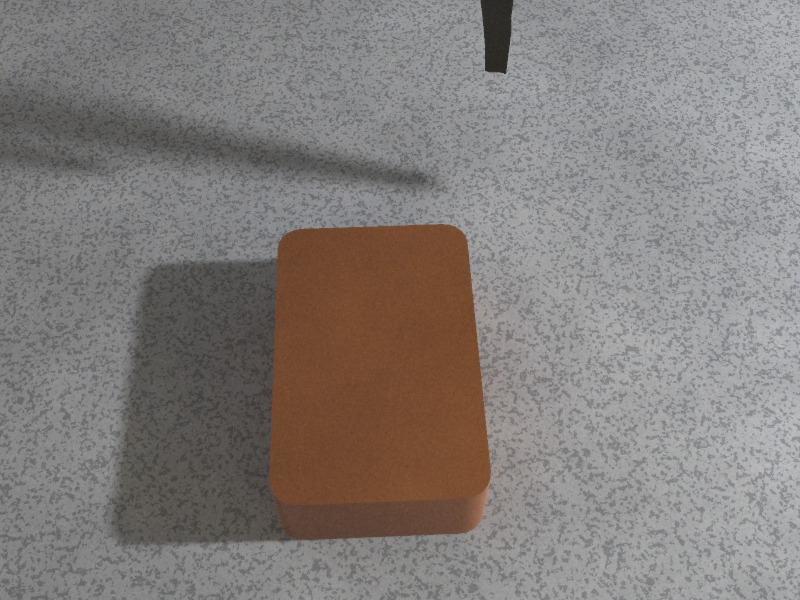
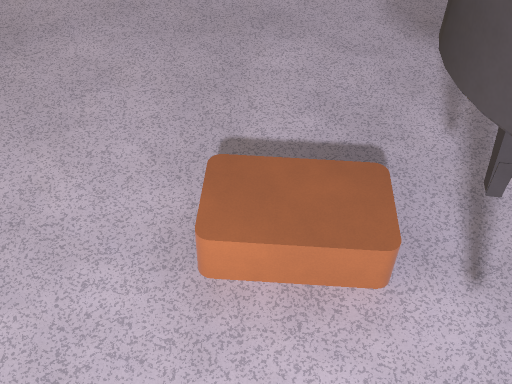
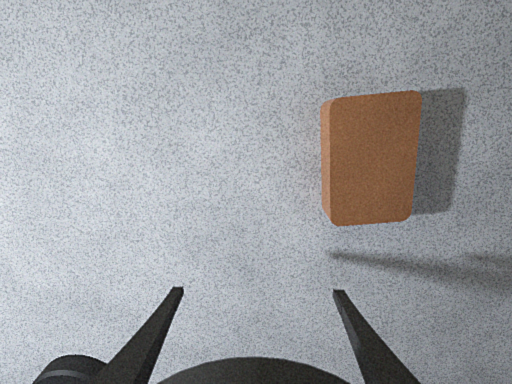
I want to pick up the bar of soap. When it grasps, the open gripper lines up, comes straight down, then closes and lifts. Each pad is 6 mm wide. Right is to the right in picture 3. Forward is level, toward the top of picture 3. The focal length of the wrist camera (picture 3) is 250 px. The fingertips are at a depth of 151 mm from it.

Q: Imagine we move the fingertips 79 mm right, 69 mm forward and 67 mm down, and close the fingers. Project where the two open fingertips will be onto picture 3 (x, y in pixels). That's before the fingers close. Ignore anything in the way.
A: [302, 158] and [418, 159]

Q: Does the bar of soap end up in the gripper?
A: Yes.

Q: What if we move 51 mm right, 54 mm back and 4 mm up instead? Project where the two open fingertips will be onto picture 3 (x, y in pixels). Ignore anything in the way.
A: [266, 363] and [405, 366]

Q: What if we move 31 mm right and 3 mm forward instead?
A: [235, 286] and [386, 289]

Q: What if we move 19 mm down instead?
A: [192, 271] and [324, 273]

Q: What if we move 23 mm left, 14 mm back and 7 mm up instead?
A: [144, 316] and [294, 319]

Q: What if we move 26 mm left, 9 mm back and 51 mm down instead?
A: [171, 257] and [281, 258]

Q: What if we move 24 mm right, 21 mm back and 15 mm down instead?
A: [228, 301] and [359, 303]
